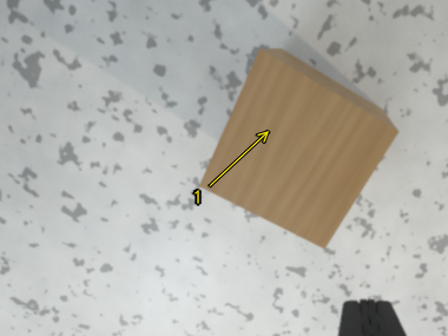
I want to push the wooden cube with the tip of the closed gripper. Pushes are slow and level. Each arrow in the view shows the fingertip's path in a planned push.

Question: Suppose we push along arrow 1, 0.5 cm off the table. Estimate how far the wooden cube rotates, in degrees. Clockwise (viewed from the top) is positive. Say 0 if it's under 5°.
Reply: 30
